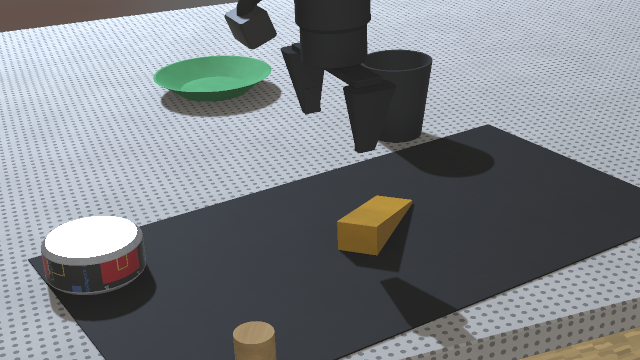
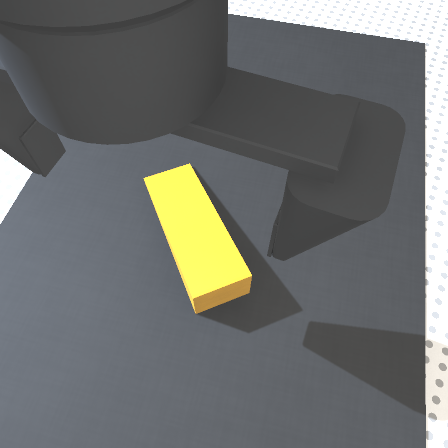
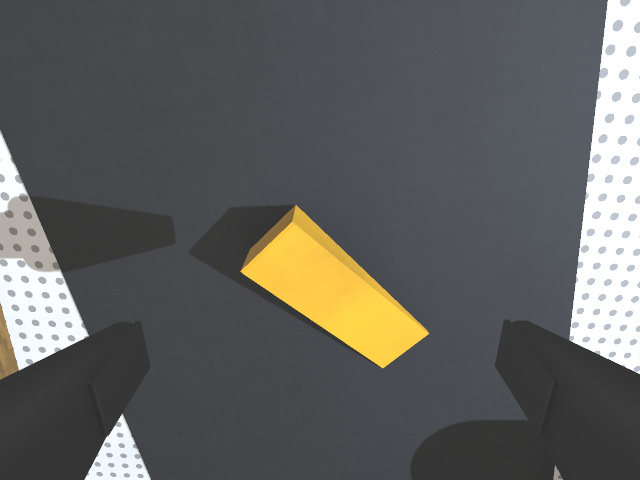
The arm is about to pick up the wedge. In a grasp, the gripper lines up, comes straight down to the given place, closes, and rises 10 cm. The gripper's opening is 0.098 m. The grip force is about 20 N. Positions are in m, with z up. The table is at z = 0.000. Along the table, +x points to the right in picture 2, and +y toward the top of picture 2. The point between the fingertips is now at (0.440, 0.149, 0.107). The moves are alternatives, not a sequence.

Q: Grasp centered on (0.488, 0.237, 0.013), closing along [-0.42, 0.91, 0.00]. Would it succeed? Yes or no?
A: No

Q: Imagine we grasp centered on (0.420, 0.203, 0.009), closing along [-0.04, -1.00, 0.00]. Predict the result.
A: It slips out as the fingers close.

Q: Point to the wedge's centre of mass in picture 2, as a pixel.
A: (199, 243)

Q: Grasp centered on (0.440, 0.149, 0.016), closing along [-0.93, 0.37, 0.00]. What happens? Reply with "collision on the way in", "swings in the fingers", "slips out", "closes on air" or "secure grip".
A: slips out

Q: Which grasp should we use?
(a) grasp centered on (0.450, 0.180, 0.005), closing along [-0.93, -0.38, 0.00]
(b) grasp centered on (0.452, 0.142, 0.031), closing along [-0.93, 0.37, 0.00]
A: (a)

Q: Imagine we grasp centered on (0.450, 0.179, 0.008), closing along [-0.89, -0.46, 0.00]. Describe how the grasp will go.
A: It's held firmly, and lifts cleanly.

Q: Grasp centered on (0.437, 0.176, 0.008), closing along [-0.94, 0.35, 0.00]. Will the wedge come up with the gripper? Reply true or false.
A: false
